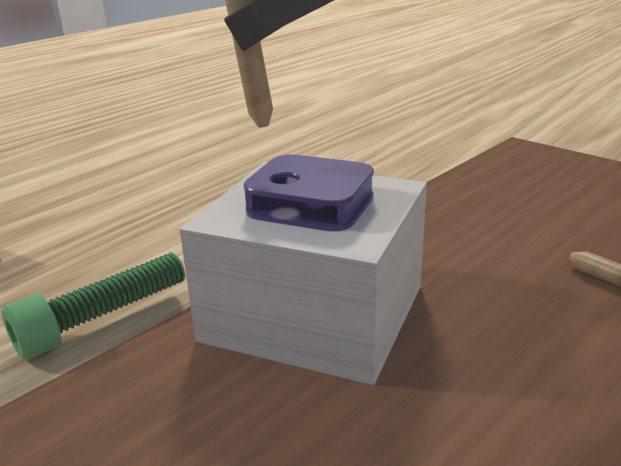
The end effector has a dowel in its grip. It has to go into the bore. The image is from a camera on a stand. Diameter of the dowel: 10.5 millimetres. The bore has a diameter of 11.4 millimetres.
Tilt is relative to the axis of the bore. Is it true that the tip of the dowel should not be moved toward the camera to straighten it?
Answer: Yes
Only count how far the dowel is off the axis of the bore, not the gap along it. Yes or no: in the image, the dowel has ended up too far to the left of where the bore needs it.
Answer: Yes
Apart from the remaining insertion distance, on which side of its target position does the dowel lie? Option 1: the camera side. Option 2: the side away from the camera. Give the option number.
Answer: 2
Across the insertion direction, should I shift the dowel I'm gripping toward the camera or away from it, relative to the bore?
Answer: I should shift it toward the camera.
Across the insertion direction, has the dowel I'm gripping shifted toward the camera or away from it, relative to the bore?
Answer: It has shifted away from the camera.
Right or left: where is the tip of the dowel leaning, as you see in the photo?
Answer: right
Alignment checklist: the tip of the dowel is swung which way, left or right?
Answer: right
